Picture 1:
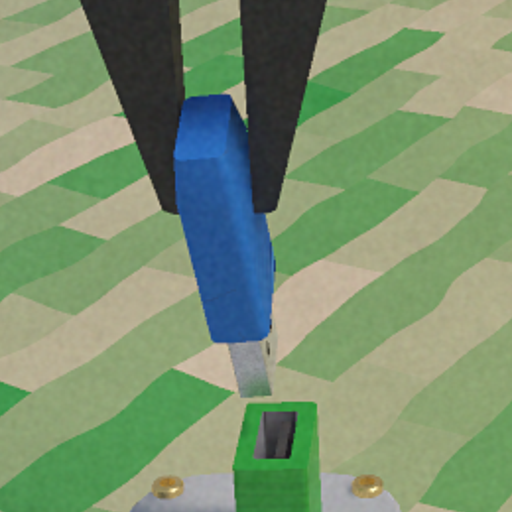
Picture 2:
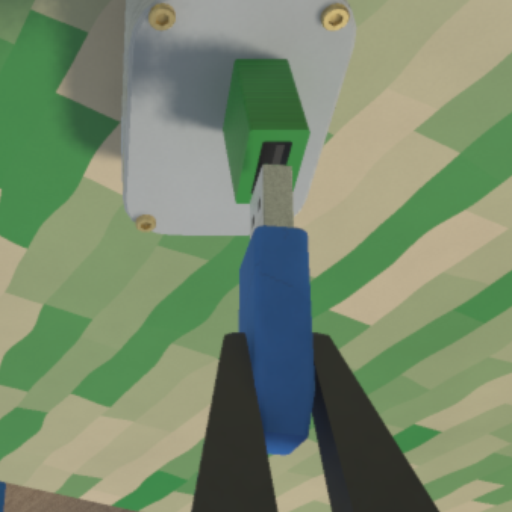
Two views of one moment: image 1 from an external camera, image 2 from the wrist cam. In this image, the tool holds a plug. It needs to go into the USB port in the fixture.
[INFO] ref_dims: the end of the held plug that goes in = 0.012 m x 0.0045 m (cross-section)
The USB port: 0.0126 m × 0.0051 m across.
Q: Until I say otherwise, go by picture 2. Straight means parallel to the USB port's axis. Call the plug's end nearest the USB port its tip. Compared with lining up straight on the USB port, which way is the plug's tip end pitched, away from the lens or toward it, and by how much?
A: Toward the lens, 12°
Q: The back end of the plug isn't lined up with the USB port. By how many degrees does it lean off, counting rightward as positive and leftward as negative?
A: -10°
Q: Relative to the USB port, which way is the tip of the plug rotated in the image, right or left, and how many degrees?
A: Right, 10 degrees
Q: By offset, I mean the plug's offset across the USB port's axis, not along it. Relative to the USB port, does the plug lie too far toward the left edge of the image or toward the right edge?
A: It lies too far toward the left edge.
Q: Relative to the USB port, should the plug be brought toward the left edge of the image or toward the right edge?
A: It should be brought toward the right edge.
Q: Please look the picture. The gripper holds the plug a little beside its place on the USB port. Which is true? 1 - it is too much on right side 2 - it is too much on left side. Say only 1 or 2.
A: 2
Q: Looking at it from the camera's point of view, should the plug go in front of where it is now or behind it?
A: behind
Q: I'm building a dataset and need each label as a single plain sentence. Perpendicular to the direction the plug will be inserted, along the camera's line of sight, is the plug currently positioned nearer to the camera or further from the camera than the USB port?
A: It is positioned nearer to the camera.
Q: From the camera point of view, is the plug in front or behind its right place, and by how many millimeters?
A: In front, 4.7 mm
